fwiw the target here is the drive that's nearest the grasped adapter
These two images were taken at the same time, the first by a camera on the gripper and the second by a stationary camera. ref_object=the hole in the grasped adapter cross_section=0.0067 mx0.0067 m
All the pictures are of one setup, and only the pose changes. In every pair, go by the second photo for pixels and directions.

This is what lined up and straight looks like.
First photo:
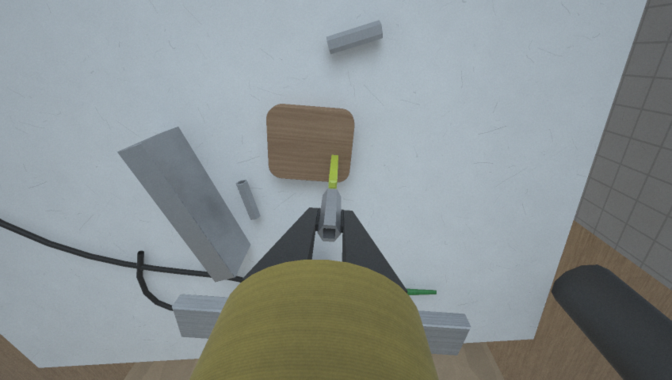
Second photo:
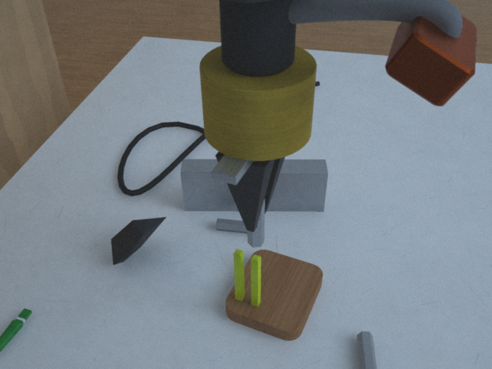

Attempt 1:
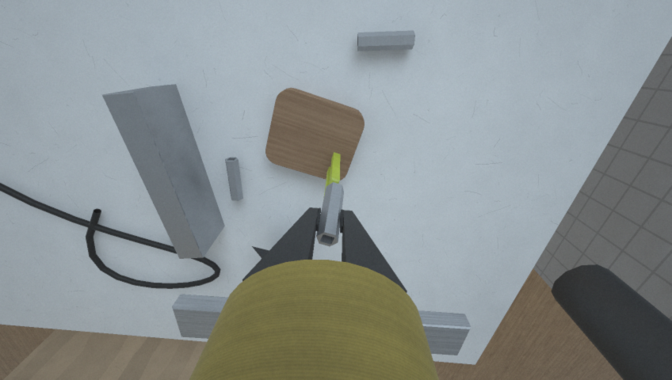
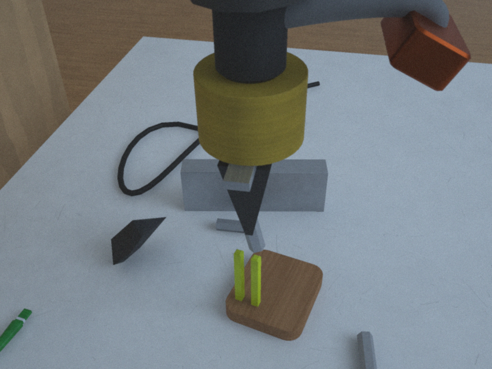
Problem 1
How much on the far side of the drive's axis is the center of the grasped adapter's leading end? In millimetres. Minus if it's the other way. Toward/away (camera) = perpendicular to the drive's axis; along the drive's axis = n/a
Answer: -1.0
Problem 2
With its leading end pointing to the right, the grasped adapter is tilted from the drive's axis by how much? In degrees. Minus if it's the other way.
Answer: +13
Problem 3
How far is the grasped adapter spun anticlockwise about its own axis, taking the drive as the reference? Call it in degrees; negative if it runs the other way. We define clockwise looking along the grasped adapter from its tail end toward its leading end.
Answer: -1
